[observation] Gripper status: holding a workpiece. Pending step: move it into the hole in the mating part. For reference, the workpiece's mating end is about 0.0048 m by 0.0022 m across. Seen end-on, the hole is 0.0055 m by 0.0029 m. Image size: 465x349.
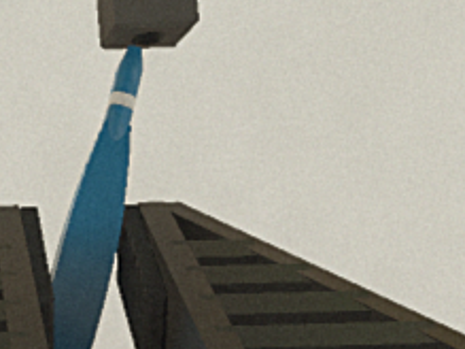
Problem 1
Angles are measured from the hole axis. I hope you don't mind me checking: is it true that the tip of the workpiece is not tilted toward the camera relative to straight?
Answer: Yes
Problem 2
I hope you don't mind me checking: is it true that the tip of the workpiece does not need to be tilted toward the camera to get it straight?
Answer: No
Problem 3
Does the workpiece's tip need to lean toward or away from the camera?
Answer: It needs to lean toward the camera.
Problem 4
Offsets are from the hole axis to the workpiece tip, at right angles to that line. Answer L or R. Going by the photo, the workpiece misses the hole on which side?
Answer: L
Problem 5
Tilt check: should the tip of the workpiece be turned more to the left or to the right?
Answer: left
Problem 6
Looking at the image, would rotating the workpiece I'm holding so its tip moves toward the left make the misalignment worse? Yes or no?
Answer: No
